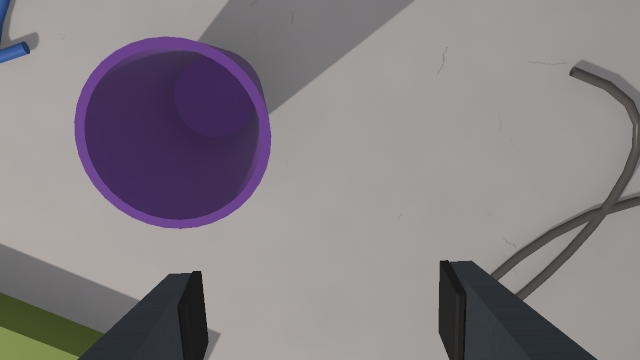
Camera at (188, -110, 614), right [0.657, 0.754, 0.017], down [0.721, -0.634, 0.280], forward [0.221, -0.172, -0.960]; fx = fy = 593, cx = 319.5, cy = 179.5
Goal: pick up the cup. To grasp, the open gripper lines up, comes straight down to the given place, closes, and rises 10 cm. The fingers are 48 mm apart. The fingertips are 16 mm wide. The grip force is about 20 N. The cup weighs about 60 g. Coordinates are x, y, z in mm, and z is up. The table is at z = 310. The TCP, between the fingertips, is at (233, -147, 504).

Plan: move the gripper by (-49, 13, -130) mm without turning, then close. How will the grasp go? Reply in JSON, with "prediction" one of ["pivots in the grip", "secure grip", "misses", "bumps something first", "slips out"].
{"prediction": "bumps something first"}

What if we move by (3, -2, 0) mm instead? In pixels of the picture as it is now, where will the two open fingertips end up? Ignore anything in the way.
(210, 321) and (441, 311)
